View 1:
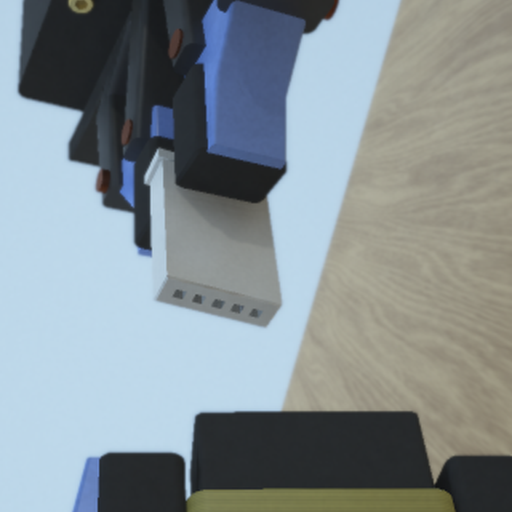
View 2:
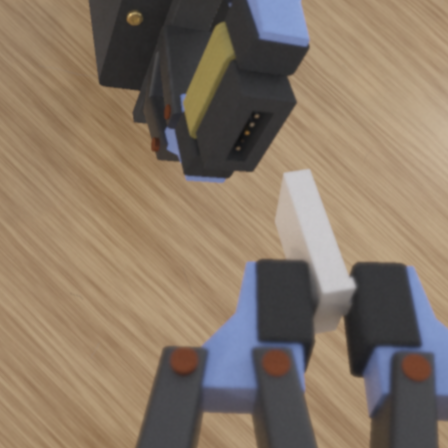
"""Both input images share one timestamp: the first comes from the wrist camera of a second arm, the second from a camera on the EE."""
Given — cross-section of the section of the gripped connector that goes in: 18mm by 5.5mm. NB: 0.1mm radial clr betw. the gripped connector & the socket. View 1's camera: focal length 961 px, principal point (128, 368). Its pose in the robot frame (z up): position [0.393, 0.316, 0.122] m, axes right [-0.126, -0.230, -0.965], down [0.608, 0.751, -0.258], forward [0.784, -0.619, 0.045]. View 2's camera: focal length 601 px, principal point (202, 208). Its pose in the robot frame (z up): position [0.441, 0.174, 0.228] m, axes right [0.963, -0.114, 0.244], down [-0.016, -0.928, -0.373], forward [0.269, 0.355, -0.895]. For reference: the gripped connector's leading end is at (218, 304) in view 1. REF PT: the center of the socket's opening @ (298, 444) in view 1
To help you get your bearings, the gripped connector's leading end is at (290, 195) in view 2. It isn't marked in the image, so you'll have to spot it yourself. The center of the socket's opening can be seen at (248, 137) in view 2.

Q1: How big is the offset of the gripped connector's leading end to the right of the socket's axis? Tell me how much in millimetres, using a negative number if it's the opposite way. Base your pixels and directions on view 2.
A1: 5.2
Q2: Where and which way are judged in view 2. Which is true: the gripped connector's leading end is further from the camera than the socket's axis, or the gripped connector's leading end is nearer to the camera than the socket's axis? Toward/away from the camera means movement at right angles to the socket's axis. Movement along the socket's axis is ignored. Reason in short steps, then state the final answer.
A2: View 2: leading end at (290, 195), socket at (248, 137)
View 1: leading end at (218, 304), socket at (298, 444)
Let g be the gap along the axis, d the offset away from view 2's camera, and s the offset to the right in view 2
s ≈ 5.2 mm
In view 2 it looks 14.6 mm out along the axis: 0.78 g + 0.62 d - 0.01 s = 14.6
In view 1 it looks 21.3 mm out along the axis: 0.83 g - 0.41 d - 0.38 s = 21.3
Solving: g = 24.5 mm, d = -7.2 mm
Final answer: nearer
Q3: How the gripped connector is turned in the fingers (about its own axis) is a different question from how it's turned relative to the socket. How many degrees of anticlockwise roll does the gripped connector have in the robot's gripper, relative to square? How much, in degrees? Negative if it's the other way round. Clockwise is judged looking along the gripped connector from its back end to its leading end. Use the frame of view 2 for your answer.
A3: -1
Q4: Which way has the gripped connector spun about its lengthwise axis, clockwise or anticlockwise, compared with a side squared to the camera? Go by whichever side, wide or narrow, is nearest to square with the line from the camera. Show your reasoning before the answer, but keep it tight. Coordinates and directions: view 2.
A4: Across its leading end, its midline runs from (278, 197) to (303, 193)
Square to the camera, that would run from (278, 199) to (303, 191)
So it's rolled about 17° clockwise
Final answer: clockwise
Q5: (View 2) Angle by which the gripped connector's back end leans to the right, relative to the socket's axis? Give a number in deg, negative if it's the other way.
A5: 0
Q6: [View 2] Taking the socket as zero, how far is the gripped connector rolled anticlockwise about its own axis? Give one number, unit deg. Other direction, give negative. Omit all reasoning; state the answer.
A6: 20
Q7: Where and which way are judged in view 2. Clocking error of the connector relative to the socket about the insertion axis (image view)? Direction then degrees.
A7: CCW 20 deg
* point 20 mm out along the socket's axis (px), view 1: (282, 326)
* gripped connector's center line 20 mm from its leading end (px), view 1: (210, 210)
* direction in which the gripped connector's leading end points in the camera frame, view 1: [0.00, 0.78, -0.63]
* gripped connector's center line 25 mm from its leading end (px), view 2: (325, 300)
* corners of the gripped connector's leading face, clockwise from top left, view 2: (283, 172), (309, 168), (297, 216), (274, 220)
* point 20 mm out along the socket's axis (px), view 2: (268, 202)
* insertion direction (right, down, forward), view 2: [-0.19, -0.82, 0.55]
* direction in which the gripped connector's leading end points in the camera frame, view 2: [-0.19, -0.82, 0.55]
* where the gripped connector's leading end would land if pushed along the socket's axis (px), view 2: (263, 112)
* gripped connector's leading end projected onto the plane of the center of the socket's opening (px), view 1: (229, 444)
